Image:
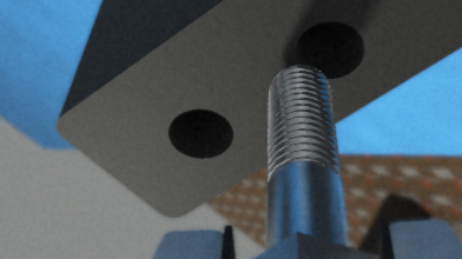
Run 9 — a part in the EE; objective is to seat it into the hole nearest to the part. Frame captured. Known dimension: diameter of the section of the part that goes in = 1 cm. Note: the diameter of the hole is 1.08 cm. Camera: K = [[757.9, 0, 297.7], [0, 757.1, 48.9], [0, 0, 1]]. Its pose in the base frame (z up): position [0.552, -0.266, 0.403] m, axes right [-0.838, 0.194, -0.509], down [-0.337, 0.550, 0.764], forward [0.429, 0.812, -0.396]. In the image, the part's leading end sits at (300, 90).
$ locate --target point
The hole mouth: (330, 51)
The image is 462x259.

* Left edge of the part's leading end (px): (269, 92)
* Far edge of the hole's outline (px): (331, 78)
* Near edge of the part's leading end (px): (297, 63)
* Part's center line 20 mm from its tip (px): (303, 165)
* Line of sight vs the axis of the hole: 34°
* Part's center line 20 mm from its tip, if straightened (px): (304, 180)
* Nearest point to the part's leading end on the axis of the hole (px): (331, 60)
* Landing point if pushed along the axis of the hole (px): (299, 81)
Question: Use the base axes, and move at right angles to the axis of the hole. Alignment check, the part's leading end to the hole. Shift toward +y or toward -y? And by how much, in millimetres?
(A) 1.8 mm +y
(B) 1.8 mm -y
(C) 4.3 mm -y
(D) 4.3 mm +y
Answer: C
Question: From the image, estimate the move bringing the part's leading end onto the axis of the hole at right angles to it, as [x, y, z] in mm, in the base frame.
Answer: [-3.6, -4.3, -4.8]
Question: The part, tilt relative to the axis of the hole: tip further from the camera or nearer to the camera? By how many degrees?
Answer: 7° further
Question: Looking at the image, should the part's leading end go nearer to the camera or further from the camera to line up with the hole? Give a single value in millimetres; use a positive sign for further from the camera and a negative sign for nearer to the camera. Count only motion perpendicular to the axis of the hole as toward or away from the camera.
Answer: -5.4
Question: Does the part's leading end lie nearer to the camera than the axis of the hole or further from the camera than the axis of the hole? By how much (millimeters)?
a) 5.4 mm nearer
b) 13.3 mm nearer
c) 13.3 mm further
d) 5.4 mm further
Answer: d
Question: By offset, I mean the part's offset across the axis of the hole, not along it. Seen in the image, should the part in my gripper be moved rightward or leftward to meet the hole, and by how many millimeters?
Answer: Rightward, 5.1 mm
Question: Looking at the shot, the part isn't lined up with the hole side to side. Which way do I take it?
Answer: Right
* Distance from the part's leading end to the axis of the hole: 7.4 mm
